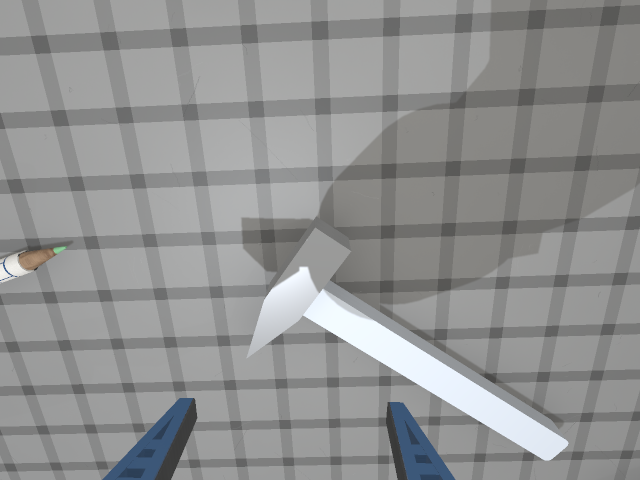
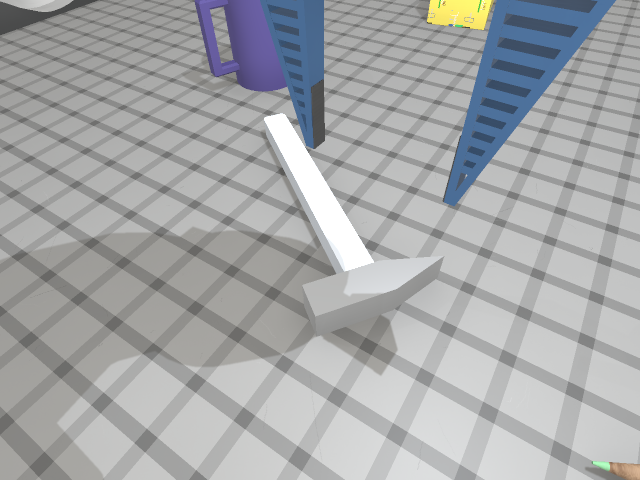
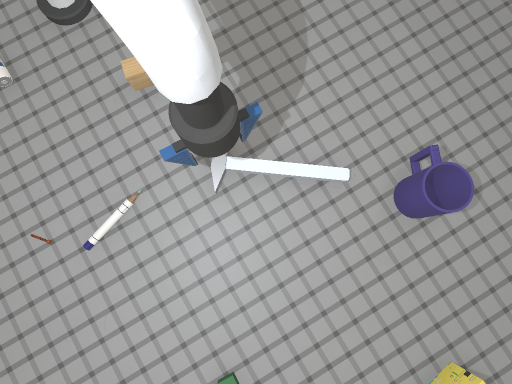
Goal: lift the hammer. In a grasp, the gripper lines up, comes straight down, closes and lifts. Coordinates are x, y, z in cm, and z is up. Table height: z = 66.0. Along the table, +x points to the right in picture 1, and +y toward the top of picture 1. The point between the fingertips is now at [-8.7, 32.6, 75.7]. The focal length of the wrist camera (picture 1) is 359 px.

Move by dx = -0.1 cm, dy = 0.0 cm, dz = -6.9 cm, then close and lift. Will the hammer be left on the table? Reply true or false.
true

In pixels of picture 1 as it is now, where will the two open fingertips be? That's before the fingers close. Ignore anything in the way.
[238, 310] and [363, 312]
